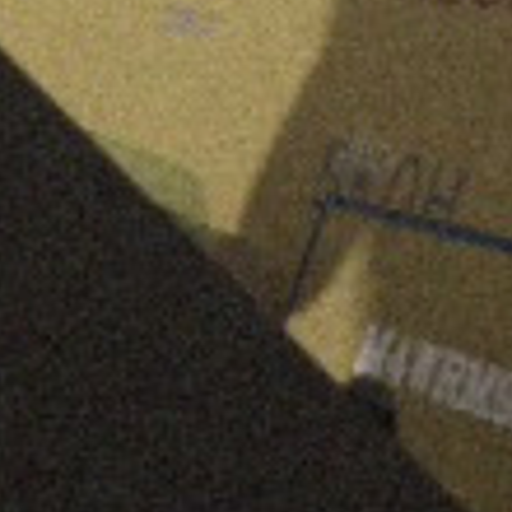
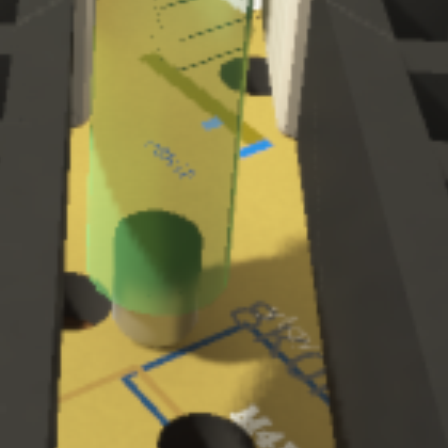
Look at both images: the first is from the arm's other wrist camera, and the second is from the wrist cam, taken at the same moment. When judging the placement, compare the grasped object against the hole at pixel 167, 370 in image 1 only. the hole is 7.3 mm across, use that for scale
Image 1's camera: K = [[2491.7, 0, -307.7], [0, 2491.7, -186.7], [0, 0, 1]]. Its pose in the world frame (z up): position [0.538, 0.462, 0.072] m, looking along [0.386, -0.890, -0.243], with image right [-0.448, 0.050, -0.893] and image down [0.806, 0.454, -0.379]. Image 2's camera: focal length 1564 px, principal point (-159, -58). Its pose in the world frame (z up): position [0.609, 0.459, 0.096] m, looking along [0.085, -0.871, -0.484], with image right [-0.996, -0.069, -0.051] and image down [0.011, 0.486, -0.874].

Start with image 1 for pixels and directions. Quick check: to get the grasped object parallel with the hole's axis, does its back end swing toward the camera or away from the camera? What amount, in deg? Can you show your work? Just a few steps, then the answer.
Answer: Tip at (238, 308)
10 mm back along its center line: (70, 242)
If it were straight, that would be at (70, 242)
The difference has a component of 0.0 px toward the camera
At about 8.84 px/mm, that's 0.0 / 8.84 = 0.0 mm
Its back end leans asin(0.0 / 10) = 0° that way
So: 0 degrees
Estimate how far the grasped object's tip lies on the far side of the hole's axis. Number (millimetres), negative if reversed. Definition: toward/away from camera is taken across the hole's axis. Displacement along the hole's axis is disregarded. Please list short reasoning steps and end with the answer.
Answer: Image 1: tip at (238, 308), hole at (167, 370)
Image 2: tip at (153, 320), hole at (68, 300)
Let g be the gap along the axis, d the offset away from image 1's camera, and s the offset downward in image 1
s ≈ -4.3 mm
In image 1 it looks -2.4 mm out along the axis: 0.88 g + 0.48 d + 0.01 s = -2.4
In image 2 it looks 6.9 mm across the axis (right is positive): -0.57 d - 0.82 s = 6.9
Solving: g = 0.6 mm, d = -5.9 mm
So: -5.9
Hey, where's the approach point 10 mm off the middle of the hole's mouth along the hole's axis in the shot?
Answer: (4, 307)
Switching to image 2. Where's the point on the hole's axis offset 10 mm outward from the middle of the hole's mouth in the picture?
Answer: (70, 206)
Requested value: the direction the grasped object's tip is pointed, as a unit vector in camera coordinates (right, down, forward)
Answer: [0.05, 0.87, 0.48]
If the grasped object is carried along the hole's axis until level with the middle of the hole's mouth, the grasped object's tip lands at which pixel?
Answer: (153, 325)
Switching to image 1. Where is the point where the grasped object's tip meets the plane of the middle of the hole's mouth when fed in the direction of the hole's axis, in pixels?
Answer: (248, 312)
